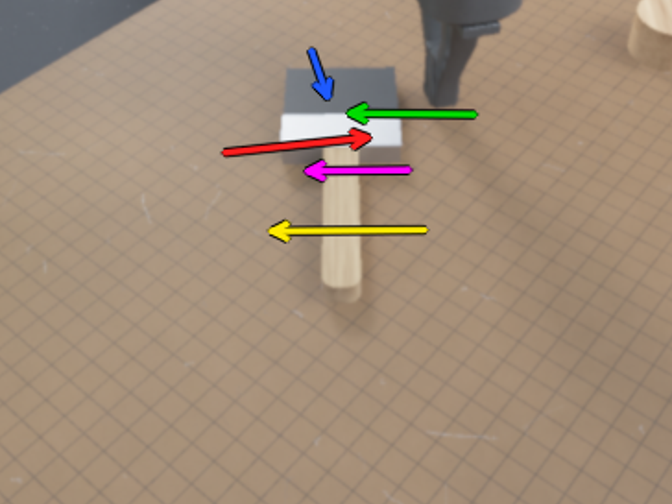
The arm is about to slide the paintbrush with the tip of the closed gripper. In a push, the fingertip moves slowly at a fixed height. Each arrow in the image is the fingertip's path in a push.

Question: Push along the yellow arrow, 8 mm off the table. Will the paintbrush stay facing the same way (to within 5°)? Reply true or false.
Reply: false
